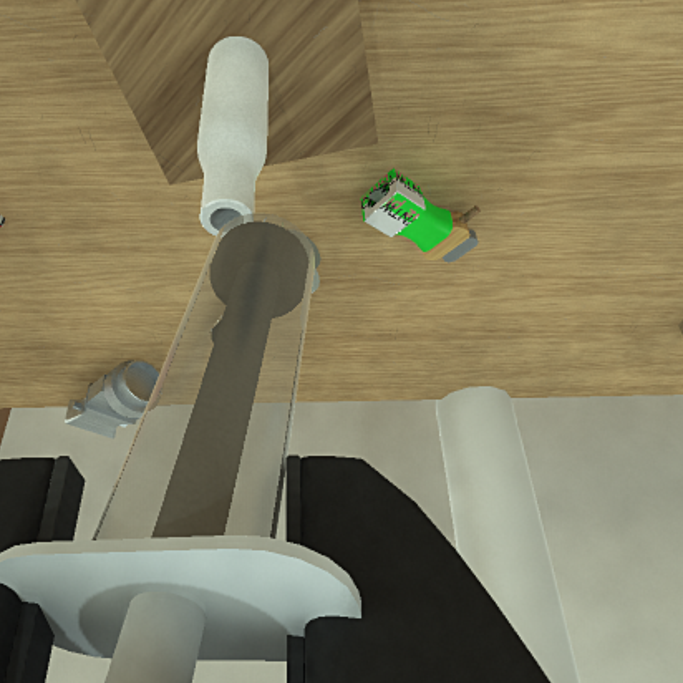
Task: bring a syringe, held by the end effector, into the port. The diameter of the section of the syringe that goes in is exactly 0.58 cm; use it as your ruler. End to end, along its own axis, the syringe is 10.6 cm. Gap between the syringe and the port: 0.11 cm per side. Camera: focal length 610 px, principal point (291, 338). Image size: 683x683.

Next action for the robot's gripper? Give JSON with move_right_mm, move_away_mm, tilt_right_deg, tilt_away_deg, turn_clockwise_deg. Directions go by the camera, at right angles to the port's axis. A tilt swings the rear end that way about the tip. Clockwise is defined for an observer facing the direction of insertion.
{"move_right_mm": -10.7, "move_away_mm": 3.8, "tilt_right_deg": 8, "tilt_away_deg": 15, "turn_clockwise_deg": 0}

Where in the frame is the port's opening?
(226, 220)

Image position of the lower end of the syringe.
(273, 223)

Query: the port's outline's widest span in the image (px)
34

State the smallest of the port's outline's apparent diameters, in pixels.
25

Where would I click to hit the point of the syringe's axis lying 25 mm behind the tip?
(256, 284)

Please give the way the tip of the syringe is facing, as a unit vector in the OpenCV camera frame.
[0.11, -0.63, 0.77]

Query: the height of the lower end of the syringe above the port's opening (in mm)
4

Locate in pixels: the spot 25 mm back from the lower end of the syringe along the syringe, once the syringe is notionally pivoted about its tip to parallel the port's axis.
(272, 309)

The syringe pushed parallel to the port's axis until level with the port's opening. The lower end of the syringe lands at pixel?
(273, 211)
